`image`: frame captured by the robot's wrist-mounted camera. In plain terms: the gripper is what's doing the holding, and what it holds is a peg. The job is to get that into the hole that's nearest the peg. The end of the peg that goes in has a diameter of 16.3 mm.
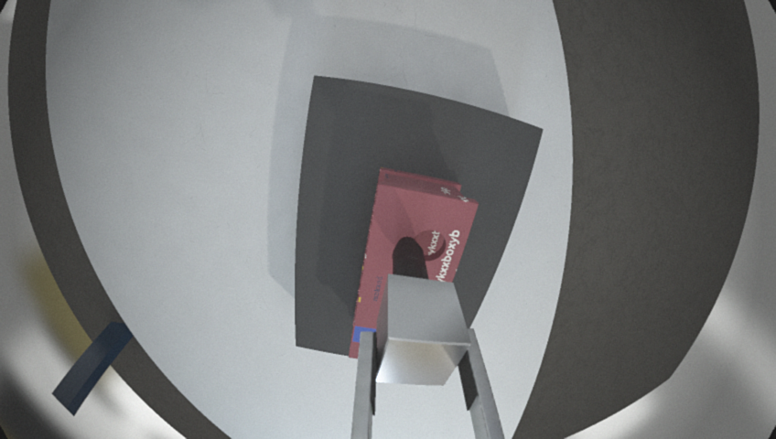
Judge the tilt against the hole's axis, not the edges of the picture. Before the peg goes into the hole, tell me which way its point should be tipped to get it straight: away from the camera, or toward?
Away
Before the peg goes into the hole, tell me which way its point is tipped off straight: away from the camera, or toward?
Toward
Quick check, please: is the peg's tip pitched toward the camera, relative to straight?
Yes
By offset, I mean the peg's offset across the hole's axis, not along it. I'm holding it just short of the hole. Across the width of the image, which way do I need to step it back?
To the right.
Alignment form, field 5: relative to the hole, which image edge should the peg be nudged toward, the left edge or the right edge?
Right edge
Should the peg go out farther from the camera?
Yes
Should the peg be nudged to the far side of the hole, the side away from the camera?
Yes
